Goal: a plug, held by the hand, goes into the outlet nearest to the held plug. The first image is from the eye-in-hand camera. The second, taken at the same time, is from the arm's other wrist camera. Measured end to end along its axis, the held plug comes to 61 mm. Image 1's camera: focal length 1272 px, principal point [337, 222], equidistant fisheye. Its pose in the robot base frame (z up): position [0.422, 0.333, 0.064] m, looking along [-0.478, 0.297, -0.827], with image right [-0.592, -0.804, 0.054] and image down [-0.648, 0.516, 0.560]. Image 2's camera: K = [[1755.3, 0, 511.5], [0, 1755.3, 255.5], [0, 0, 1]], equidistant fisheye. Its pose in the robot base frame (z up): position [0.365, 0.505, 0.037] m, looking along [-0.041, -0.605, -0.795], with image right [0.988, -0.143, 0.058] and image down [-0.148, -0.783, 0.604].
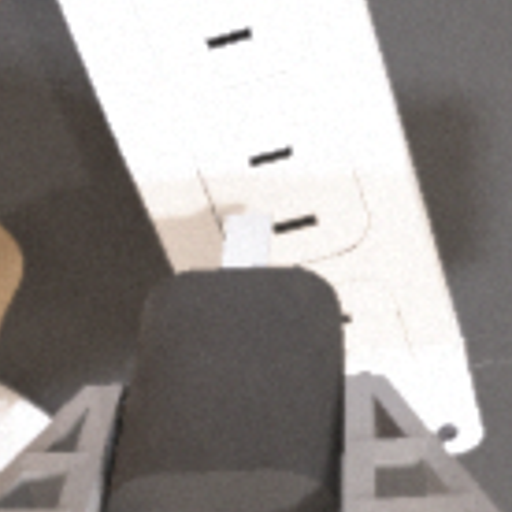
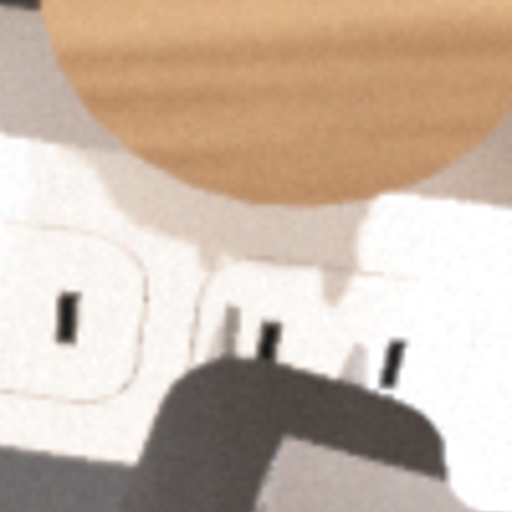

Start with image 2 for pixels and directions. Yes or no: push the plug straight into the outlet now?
No. Swing the plug's rear end 3 degrees away from the camera, pivoting on its tip. Twist it 11 degrees counterclockwise, as seen from its rear end. Shift the plug 4 mm right and 6 mm away from the camera. Then push it straight in.
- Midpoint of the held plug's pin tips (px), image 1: [255, 252]
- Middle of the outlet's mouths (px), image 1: [283, 191]
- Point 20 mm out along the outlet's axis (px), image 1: [286, 269]
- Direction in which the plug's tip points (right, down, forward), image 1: [0.00, -0.57, 0.82]
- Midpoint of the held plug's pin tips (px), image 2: [286, 347]
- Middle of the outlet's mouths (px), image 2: [330, 355]
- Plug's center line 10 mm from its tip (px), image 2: [284, 413]
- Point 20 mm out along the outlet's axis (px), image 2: [326, 497]
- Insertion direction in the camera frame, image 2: [-0.06, -0.60, 0.79]
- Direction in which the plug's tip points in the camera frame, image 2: [-0.08, -0.56, 0.83]
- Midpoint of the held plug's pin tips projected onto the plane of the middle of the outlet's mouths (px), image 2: [289, 303]
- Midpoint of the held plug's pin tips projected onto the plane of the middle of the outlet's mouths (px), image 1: [255, 227]
